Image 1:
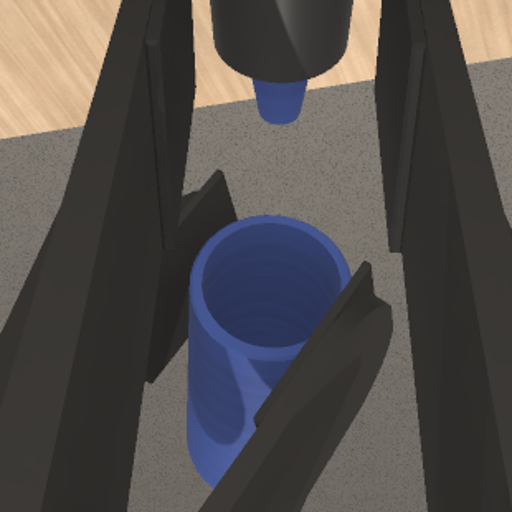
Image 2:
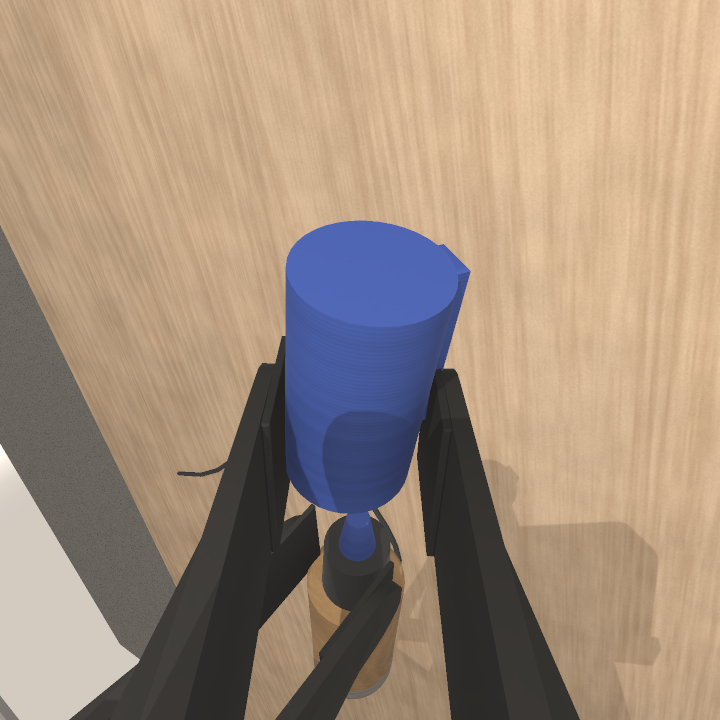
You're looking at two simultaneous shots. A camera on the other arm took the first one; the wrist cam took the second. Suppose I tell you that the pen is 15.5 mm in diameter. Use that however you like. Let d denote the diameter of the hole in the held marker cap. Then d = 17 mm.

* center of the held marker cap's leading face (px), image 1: (271, 282)
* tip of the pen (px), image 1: (279, 109)
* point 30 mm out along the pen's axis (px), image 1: (276, 276)
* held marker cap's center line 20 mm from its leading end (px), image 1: (262, 366)
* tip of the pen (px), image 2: (358, 517)
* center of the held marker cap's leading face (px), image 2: (347, 459)
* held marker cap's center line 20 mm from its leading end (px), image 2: (358, 374)
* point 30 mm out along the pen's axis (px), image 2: (362, 421)
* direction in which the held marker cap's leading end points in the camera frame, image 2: [-0.09, 0.70, 0.71]
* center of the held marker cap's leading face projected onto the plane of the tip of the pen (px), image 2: (346, 535)
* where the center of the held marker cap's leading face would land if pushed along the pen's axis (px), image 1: (274, 139)

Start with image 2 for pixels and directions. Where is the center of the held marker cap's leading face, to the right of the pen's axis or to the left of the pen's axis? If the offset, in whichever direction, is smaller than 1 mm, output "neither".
left

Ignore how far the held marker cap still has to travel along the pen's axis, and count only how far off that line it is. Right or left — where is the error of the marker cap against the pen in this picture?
Left

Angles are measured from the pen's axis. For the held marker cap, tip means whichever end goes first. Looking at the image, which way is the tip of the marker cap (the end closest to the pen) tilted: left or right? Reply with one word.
left

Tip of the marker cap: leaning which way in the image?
Left

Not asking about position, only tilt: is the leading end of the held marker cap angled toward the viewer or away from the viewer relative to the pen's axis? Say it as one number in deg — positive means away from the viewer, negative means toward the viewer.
0

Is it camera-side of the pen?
Yes.
